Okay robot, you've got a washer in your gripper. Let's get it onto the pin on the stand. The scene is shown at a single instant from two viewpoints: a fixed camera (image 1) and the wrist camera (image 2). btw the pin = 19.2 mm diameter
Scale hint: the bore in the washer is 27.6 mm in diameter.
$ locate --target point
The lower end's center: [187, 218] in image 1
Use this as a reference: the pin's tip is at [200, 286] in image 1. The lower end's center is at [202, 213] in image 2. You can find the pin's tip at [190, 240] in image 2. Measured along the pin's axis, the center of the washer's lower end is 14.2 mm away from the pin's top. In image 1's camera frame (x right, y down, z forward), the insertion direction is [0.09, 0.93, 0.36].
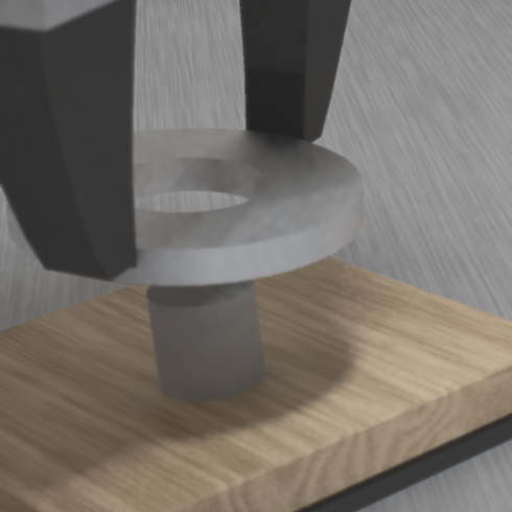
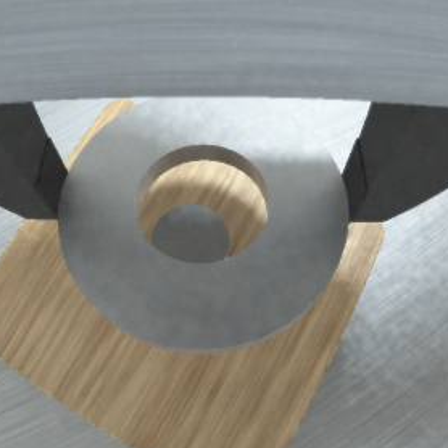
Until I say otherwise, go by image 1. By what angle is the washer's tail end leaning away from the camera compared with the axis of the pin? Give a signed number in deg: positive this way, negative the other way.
-3
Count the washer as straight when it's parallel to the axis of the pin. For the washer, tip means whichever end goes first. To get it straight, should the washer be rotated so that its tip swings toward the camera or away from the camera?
Toward the camera
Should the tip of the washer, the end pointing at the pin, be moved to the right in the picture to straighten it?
Yes
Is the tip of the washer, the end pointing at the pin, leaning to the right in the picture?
No
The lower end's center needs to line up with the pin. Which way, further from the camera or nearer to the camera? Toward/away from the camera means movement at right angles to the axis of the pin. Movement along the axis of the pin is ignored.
Further
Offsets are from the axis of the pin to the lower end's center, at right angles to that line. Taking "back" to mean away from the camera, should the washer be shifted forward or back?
back
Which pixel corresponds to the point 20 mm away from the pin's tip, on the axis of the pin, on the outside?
[185, 179]
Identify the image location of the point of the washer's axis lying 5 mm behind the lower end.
[186, 191]
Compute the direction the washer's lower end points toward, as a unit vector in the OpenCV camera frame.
[-0.01, 0.92, 0.39]
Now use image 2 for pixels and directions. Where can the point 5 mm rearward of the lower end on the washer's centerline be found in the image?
[201, 202]
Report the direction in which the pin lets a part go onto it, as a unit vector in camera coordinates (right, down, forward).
[-0.04, 0.40, 0.92]
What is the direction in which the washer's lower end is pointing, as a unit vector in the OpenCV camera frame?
[-0.02, 0.50, 0.87]
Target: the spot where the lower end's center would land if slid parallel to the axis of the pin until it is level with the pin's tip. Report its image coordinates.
[204, 234]
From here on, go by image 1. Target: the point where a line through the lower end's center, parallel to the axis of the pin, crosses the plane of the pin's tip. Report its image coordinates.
[198, 294]
